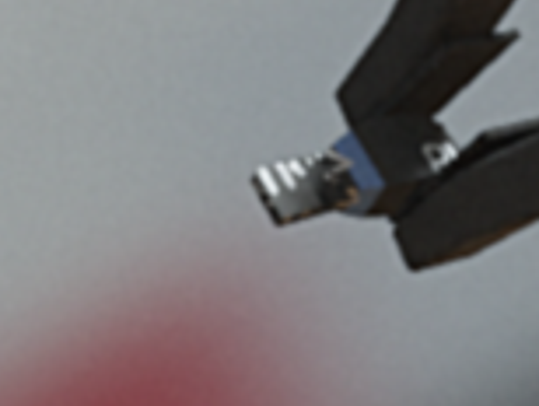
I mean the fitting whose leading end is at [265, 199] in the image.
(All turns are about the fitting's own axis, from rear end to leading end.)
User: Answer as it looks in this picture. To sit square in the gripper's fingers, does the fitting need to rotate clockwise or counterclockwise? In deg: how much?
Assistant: Clockwise, 10°
